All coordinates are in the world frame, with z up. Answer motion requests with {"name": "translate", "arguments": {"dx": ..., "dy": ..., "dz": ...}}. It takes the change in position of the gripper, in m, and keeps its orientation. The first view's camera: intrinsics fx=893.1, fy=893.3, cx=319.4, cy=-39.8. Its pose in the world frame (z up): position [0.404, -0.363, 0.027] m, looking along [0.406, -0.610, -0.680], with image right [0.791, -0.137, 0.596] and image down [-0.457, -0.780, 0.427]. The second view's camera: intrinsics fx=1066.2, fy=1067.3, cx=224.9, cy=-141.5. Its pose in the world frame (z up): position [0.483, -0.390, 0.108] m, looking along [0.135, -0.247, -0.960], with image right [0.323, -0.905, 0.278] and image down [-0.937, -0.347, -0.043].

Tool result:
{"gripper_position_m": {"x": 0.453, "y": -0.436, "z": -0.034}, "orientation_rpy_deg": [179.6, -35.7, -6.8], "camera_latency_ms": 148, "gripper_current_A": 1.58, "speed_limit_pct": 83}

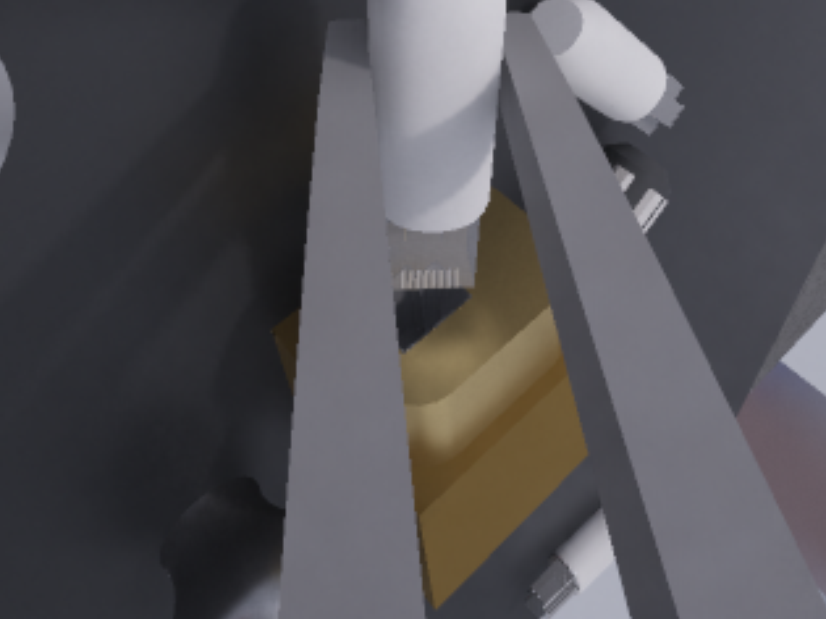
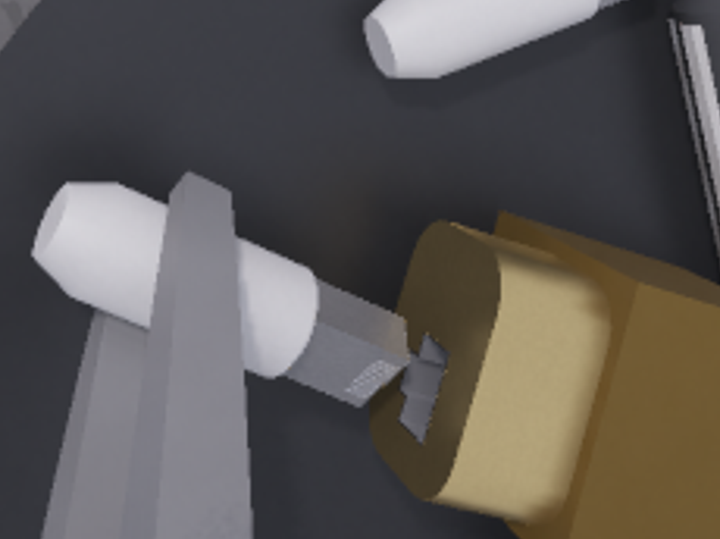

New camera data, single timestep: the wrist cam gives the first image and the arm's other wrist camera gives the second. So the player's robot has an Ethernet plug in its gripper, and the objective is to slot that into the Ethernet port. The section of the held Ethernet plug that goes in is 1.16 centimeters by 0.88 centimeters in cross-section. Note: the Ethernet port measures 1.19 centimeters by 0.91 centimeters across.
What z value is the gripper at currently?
-0.034
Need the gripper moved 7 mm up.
{"name": "translate", "arguments": {"dx": 0.000, "dy": 0.000, "dz": 0.007}}
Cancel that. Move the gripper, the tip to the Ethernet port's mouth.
{"name": "translate", "arguments": {"dx": -0.002, "dy": -0.007, "dz": 0.000}}
